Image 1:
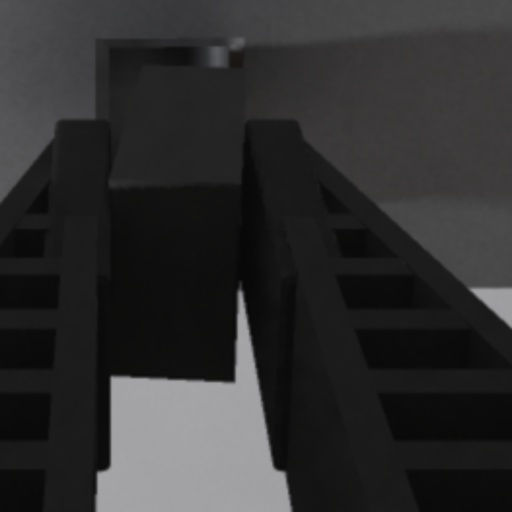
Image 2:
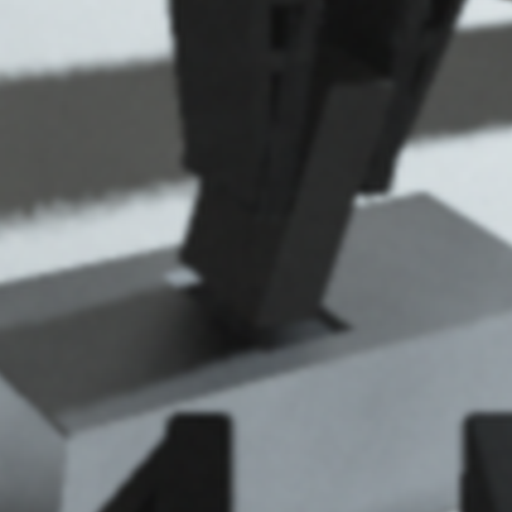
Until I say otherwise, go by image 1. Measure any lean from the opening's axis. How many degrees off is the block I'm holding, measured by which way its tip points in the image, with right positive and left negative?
6°
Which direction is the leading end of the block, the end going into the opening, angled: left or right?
right
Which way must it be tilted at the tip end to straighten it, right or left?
left
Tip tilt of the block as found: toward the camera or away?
As found, the tip is tilted 4° away from the camera.
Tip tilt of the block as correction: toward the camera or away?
As correction, the tip should be tilted 4° toward the camera.
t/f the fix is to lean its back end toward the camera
false
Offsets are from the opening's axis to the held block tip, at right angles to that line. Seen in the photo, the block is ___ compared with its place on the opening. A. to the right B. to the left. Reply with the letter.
A
